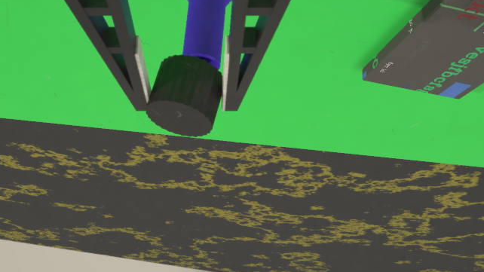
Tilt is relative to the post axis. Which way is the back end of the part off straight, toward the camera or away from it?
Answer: Toward the camera, by 2°.
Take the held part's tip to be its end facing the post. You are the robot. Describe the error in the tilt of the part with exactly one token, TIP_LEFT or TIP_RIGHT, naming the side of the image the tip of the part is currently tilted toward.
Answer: TIP_RIGHT
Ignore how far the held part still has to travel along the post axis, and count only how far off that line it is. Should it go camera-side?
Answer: No.
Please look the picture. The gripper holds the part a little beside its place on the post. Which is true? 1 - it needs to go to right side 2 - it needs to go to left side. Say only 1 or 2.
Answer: 1
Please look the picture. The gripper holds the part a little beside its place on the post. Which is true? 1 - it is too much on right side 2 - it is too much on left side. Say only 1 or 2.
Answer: 2
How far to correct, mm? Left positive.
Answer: -1.8 mm
